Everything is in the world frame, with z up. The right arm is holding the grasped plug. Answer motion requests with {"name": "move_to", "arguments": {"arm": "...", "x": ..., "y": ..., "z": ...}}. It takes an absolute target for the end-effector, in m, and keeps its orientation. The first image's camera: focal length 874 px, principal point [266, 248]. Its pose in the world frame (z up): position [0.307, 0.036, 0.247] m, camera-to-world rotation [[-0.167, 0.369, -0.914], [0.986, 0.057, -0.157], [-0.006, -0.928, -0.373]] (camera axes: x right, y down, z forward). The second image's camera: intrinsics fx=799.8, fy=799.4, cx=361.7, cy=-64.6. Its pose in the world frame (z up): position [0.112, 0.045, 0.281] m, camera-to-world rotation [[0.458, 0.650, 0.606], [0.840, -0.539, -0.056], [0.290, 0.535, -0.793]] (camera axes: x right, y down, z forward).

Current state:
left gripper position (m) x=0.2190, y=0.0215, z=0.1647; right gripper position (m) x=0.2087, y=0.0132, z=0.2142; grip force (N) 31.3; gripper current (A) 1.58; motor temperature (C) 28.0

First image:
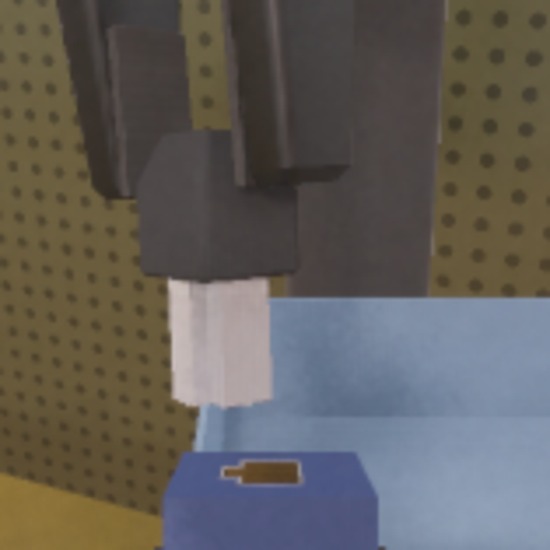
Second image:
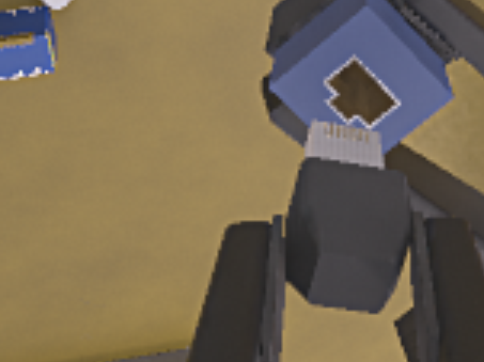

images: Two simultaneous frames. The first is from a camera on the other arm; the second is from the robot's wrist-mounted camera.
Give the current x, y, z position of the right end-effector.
x=0.2087, y=0.0132, z=0.2142

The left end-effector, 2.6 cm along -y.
{"name": "move_to", "arguments": {"arm": "left", "x": 0.2190, "y": -0.0045, "z": 0.1647}}
